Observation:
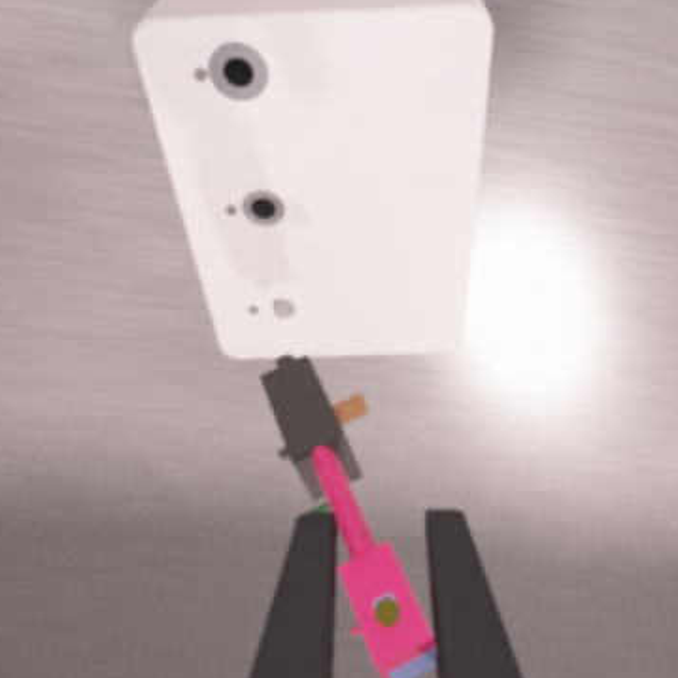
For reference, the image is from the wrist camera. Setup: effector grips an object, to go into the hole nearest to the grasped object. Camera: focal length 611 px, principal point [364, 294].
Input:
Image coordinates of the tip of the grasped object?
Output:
[284, 363]

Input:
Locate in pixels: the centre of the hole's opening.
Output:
[281, 308]

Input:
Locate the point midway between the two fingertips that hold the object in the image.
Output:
[380, 519]

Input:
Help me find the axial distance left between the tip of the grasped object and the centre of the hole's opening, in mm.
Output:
11 mm

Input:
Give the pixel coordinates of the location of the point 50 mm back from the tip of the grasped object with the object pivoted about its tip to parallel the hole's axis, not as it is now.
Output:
[247, 652]

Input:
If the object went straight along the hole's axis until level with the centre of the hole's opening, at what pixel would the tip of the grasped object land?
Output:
[289, 322]

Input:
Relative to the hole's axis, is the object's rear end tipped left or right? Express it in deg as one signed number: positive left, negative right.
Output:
-21

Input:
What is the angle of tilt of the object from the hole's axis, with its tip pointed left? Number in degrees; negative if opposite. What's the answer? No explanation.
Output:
+21

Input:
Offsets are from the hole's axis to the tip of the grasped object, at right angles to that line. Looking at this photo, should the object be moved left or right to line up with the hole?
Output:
It should be moved left.

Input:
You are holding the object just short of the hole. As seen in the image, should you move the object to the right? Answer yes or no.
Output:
No

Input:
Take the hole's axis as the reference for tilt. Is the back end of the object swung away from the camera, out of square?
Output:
No

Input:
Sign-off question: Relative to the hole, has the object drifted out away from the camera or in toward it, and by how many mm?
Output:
Out away from the camera, 4 mm
